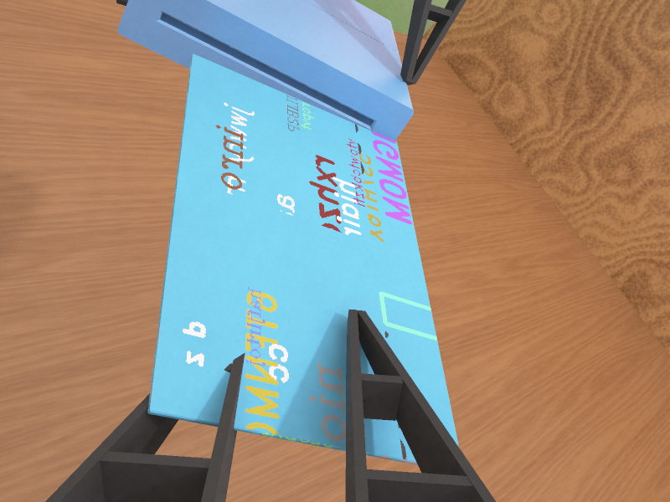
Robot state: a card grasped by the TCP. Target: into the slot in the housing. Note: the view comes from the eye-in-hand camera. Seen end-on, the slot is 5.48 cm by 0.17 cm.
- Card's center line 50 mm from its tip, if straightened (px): (297, 228)
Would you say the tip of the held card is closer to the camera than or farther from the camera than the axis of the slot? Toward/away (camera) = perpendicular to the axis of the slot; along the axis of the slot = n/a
Farther
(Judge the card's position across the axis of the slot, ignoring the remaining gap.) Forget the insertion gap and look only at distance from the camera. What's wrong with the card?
Too far from the camera.
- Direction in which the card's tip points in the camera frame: [-0.07, -0.75, 0.66]
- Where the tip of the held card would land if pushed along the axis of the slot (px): (301, 94)
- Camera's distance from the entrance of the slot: 16.4 cm
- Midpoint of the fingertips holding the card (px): (301, 316)
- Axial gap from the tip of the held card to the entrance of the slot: 3.7 mm
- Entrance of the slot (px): (272, 73)
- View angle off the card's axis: 36°
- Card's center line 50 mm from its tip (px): (311, 264)
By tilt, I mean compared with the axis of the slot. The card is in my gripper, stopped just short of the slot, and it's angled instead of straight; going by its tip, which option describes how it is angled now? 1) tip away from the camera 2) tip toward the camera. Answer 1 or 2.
2
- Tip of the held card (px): (301, 101)
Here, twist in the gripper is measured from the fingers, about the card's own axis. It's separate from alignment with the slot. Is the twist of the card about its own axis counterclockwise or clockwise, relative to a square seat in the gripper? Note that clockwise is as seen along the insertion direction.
Clockwise
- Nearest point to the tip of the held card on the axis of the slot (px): (271, 80)
